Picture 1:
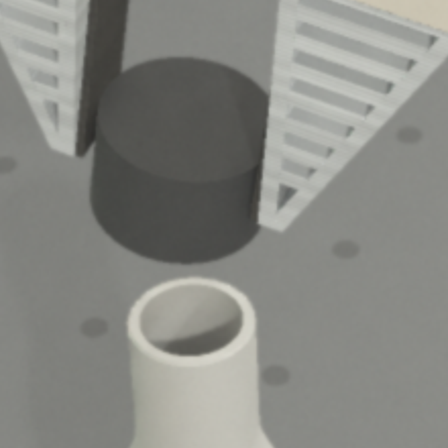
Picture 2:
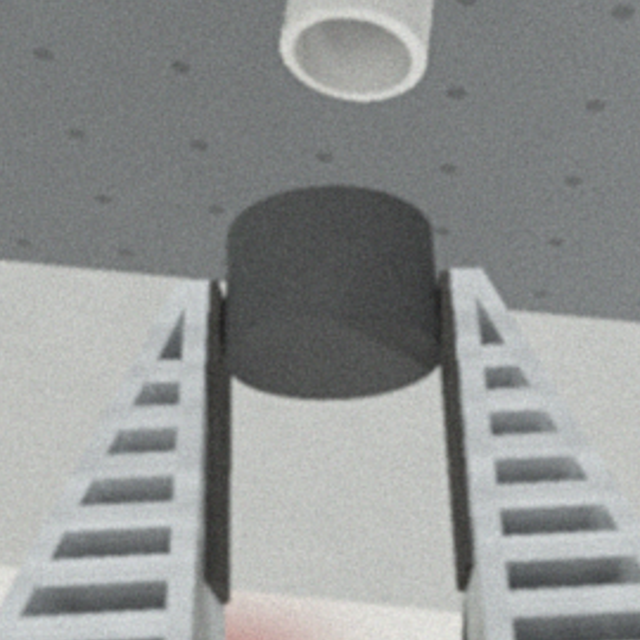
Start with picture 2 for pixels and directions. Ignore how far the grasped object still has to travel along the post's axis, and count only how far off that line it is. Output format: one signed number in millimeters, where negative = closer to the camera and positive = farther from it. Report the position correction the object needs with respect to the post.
-2.1
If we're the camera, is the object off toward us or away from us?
away from us
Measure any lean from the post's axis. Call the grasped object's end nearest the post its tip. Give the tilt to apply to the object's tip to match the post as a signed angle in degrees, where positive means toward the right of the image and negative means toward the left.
+9°
